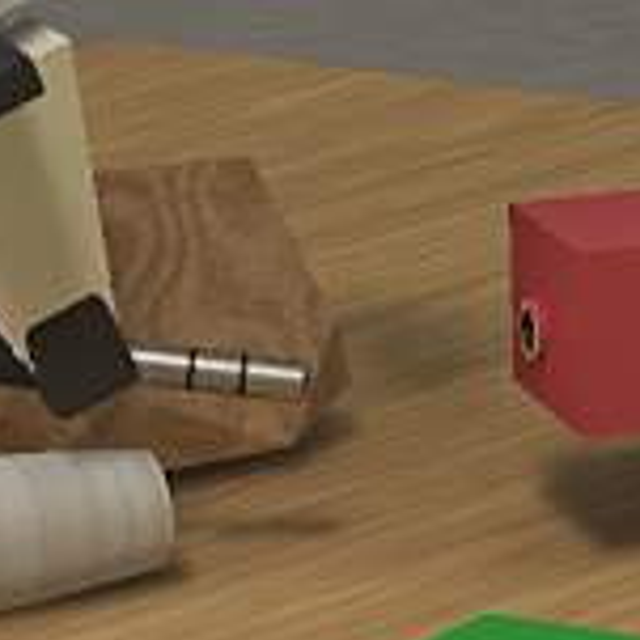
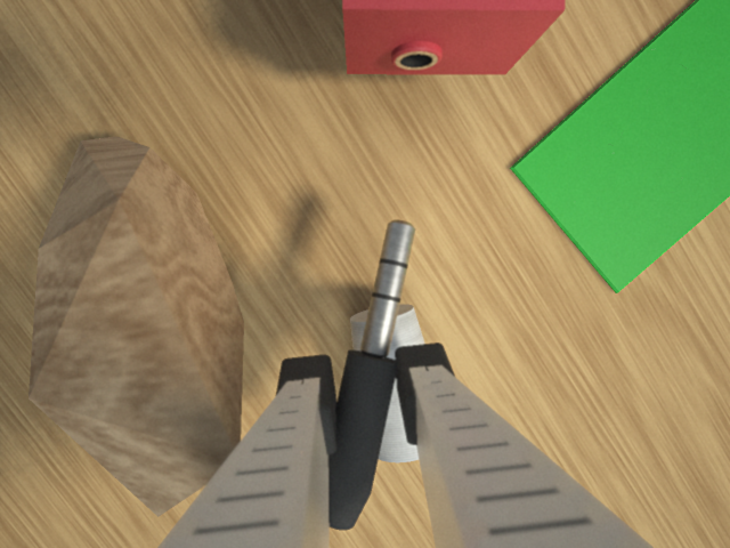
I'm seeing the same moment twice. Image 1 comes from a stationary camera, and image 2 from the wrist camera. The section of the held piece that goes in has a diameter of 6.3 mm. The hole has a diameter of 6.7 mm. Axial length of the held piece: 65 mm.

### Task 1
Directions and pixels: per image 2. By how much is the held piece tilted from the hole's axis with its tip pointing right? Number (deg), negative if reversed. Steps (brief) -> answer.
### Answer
Tip at [402, 222]
50 mm back along its center line: [353, 449]
If it were straight, that would be at [401, 437]
The difference has a component of 45.0 px left
At about 4.47 px/mm, that's 45.0 / 4.47 = 10.1 mm
Its back end leans asin(10.1 / 50) = 12° that way, so its tip points right
Answer: +12
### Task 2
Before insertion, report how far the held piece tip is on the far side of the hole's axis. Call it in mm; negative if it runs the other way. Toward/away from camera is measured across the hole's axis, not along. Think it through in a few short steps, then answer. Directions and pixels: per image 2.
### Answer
Image 2: tip at [402, 222], hole at [416, 61]
Image 1: tip at [308, 382], hole at [528, 330]
Let g be the gap along the axis, d the offset away from image 2's camera, and s the offset to the right in image 2
s ≈ -2.7 mm
In image 2 it looks 31.6 mm out along the axis: 0.93 g + 0.38 d + 0.01 s = 31.6
In image 1 it looks 4.1 mm across the axis (down is positive): 0.99 d + 0.12 s = 4.1
Solving: g = 32.2 mm, d = 4.5 mm
Answer: +4.5
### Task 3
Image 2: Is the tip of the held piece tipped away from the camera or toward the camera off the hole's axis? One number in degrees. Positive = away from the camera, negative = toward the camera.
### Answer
+11
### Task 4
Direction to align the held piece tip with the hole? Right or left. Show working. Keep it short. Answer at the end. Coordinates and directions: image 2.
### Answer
Tip at [402, 222], hole at [416, 61]
Gap along the axis ≈ 32.4 mm
Pushed straight in, it lands at [403, 70]
Its miss has a component of 13.1 px left
Scale that way ≈ 4.83 px/mm
Offset = 13.1 / 4.83 = 2.7 mm
Answer: right
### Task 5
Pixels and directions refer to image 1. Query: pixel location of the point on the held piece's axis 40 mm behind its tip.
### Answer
[32, 350]
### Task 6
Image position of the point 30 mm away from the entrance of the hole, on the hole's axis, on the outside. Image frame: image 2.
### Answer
[415, 210]
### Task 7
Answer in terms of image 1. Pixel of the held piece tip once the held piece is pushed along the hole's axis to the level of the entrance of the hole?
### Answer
[525, 360]
